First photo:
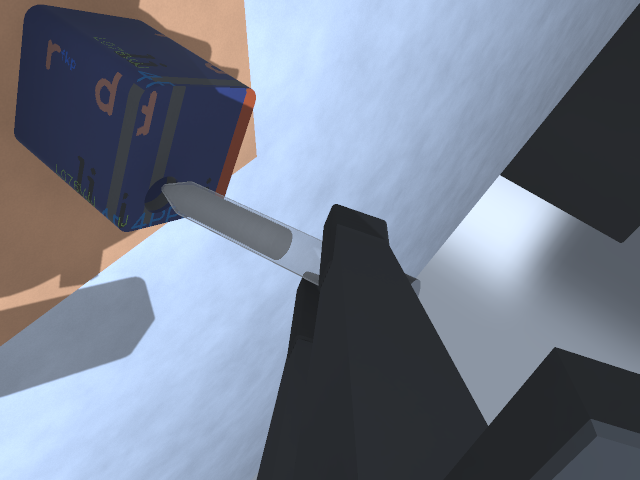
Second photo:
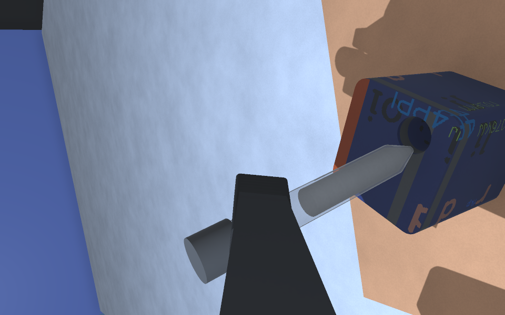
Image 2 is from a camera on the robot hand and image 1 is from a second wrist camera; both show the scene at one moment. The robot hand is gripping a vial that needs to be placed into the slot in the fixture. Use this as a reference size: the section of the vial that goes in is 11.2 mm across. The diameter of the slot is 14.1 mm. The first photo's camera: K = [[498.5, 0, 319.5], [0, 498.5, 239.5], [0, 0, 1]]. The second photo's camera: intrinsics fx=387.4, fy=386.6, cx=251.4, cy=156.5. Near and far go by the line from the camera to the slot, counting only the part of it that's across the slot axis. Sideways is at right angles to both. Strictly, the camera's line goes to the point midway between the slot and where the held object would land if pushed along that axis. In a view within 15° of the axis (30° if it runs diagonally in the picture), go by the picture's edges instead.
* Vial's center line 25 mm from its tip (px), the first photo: [220, 215]
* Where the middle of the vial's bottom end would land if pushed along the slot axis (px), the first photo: [160, 184]
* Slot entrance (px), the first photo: [162, 195]
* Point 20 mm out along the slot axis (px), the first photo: [203, 227]
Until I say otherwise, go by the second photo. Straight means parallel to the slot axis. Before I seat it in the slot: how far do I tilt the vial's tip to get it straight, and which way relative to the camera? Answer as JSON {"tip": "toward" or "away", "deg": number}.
{"tip": "away", "deg": 7}
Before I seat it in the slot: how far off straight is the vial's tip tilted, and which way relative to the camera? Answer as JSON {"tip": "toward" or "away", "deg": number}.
{"tip": "toward", "deg": 7}
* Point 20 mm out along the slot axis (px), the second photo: [377, 143]
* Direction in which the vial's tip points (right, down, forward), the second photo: [0.84, -0.35, 0.42]
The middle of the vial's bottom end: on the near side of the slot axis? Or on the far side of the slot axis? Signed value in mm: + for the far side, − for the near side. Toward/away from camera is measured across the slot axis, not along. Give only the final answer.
1.0
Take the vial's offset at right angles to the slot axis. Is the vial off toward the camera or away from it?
away
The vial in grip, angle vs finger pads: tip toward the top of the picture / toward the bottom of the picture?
Up
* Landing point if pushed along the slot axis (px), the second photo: [414, 148]
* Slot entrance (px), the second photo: [413, 135]
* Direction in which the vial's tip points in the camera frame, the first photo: [-0.81, -0.37, 0.46]
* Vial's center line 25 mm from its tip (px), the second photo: [361, 175]
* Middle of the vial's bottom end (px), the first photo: [165, 188]
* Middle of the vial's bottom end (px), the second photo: [410, 149]
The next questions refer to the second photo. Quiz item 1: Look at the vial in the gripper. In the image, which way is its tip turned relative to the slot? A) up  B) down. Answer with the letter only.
A
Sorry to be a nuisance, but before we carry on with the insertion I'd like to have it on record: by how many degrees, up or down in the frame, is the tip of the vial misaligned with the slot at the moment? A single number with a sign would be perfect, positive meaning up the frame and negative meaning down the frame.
+10°
